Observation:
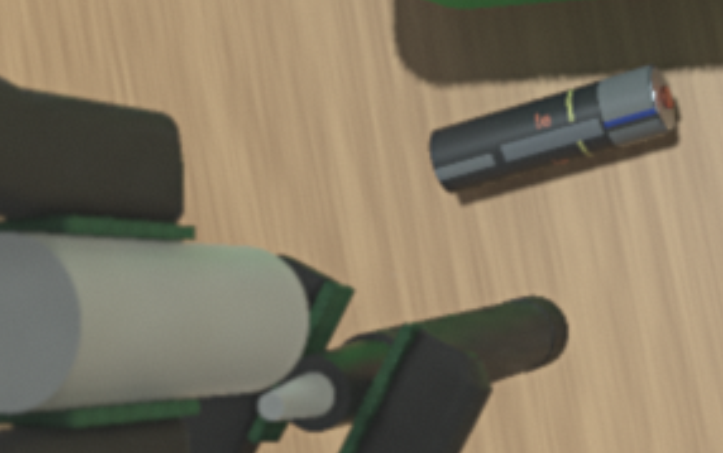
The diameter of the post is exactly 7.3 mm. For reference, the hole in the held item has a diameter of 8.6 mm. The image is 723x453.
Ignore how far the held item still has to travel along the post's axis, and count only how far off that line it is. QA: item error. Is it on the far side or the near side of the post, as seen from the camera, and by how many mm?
Near side, 4 mm

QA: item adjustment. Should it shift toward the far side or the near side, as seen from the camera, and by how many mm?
Far side, 4 mm

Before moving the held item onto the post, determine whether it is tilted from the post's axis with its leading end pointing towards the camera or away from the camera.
towards

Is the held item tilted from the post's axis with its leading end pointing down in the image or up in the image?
down

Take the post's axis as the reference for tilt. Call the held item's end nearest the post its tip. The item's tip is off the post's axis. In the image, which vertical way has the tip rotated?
Down

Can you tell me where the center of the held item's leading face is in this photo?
(245, 319)

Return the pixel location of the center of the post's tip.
(271, 406)

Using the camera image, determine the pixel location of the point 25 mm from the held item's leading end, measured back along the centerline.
(46, 322)

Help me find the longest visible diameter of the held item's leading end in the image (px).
146 px

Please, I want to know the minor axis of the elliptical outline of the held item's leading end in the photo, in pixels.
127 px

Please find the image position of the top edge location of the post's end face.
(268, 393)

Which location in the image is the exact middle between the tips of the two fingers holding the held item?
(159, 320)

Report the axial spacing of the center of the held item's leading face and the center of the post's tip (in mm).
10 mm

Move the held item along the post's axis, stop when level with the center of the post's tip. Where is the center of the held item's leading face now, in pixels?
(296, 310)
